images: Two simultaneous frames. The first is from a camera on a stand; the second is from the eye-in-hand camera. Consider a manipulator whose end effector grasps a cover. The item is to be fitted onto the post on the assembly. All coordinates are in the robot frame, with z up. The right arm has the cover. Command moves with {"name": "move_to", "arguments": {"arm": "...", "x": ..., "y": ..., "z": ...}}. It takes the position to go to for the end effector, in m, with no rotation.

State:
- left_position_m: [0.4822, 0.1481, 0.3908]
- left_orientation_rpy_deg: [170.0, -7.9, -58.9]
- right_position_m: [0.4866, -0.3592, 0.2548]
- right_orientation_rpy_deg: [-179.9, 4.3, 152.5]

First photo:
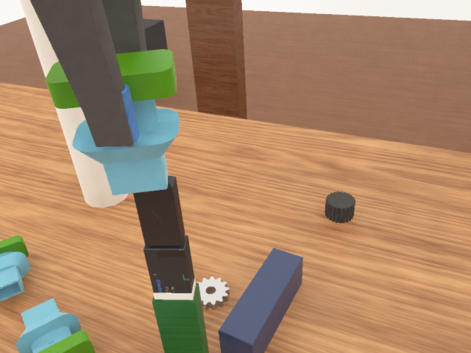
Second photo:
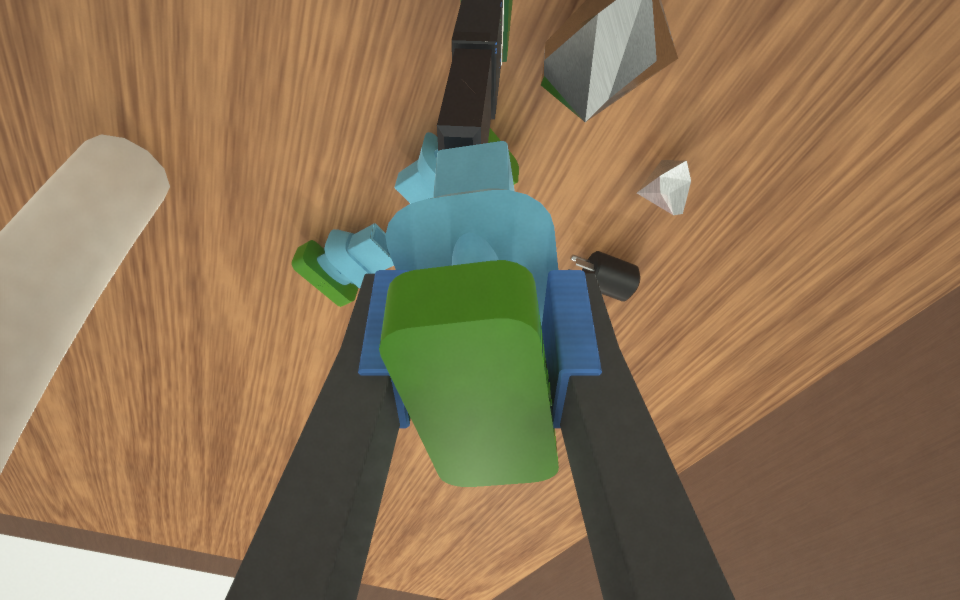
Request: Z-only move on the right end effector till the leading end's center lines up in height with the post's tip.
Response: {"name": "move_to", "arguments": {"arm": "right", "x": 0.4866, "y": -0.3592, "z": 0.2525}}
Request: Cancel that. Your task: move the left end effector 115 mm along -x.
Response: {"name": "move_to", "arguments": {"arm": "left", "x": 0.3672, "y": 0.1481, "z": 0.3908}}
